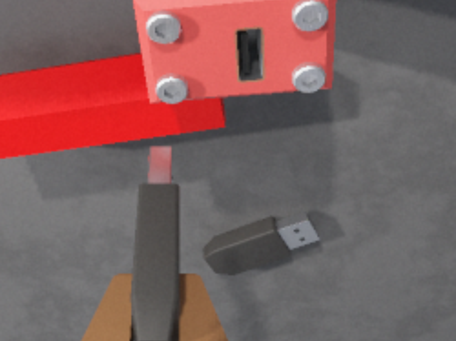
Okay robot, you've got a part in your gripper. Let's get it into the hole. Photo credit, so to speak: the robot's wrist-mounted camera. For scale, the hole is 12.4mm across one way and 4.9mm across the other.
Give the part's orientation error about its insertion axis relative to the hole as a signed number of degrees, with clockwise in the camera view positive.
6°
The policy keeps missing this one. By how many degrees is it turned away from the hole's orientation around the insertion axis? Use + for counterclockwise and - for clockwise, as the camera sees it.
-6°
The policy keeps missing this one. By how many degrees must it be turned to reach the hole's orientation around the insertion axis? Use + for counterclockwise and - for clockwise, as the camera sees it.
6°
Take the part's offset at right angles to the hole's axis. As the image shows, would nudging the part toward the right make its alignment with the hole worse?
No
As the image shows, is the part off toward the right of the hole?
No
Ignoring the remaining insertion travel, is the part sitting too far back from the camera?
Yes.
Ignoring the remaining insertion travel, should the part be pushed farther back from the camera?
No.
